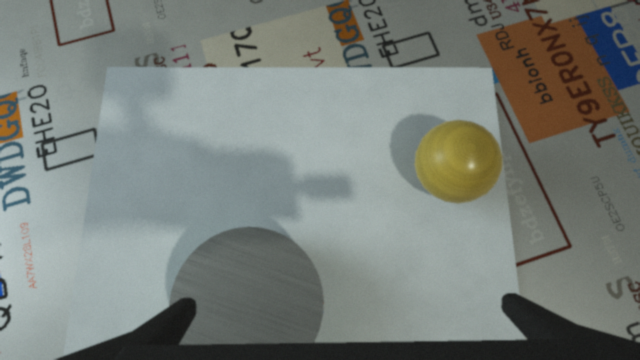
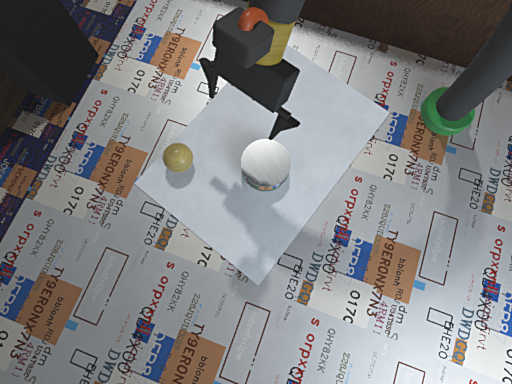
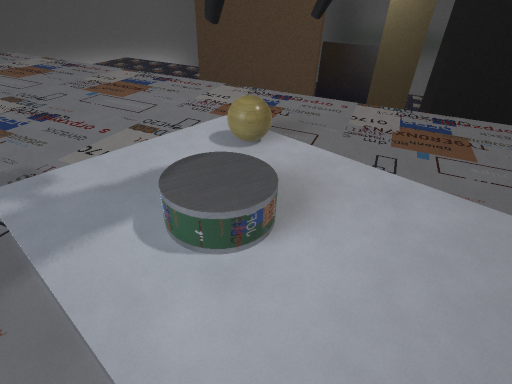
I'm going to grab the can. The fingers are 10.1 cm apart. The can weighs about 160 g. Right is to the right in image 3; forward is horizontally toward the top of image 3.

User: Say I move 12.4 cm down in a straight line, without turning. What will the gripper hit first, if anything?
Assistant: The can
